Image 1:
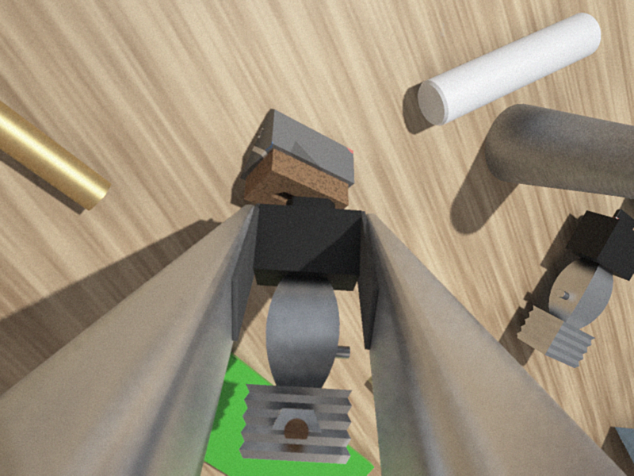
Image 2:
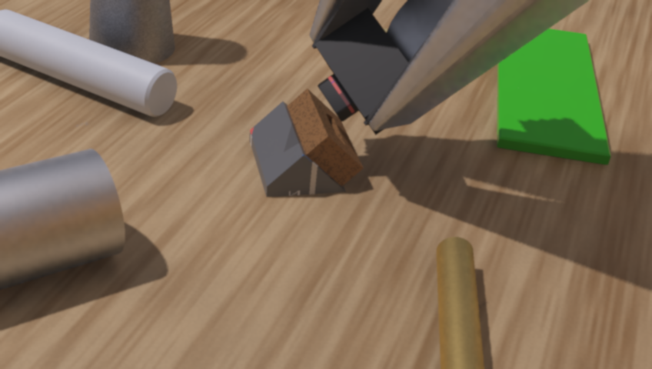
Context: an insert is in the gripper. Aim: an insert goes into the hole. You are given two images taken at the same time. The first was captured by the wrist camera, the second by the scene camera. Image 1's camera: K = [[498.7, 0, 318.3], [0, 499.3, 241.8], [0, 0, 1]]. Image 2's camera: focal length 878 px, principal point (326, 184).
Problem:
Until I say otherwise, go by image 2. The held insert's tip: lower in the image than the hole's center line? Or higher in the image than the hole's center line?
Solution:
Higher
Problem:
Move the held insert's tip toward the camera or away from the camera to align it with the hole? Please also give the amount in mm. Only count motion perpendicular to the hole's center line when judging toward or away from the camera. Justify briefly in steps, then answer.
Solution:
Image 2: tip at (328, 102), hole at (334, 127)
Image 1: tip at (311, 199), hole at (296, 202)
Let g be the gap along the axis, d the offset away from image 2's camera, and s the offset downward in image 2
s ≈ -6.9 mm
In image 2 it looks 3.3 mm out along the axis: 0.98 g + 0.19 d = 3.3
In image 1 it looks 4.2 mm across the axis (right is positive): 0.44 d - 0.9 s = 4.2
Solving: g = 4.3 mm, d = -4.6 mm
Answer: Away, 4.6 mm
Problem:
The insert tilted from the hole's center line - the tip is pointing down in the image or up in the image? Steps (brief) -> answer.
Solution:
Tip at (328, 102)
30 mm back along its center line: (414, 43)
If it were straight, that would be at (407, 33)
The difference has a component of 11.7 px down in the image
At about 3.51 px/mm, that's 11.7 / 3.51 = 3.3 mm
Its back end leans asin(3.3 / 30) = 6° that way, so its tip points up in the image
Answer: Up
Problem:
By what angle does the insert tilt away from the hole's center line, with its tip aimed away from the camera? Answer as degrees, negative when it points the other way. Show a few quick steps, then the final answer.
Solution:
If it were straight, the insert would be seen about 80° from end-on
It's seen about 89° from end-on
Its back end leans 89 - 80 = 9° away from the camera, so its tip points toward the camera
Answer: -9
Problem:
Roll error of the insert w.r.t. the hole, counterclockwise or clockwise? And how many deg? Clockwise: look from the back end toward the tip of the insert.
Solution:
Counterclockwise, 33°
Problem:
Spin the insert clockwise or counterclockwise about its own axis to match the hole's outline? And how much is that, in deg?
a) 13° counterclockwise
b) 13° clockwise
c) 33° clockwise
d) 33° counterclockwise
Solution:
c
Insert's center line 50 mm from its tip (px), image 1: (299, 375)
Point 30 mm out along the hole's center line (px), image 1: (292, 289)
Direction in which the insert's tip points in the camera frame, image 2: [-0.83, 0.56, 0.06]
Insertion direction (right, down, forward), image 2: [-0.75, 0.62, 0.24]
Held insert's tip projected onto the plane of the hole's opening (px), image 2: (317, 111)
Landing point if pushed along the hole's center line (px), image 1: (311, 188)
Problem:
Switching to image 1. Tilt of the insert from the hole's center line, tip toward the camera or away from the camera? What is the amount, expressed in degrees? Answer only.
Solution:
Toward, 11°
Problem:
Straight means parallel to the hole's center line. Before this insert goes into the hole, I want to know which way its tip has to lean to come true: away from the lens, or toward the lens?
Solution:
Away from the lens
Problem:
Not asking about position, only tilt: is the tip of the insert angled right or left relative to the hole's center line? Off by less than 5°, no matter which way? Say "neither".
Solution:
neither
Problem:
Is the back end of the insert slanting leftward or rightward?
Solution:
It slants leftward.
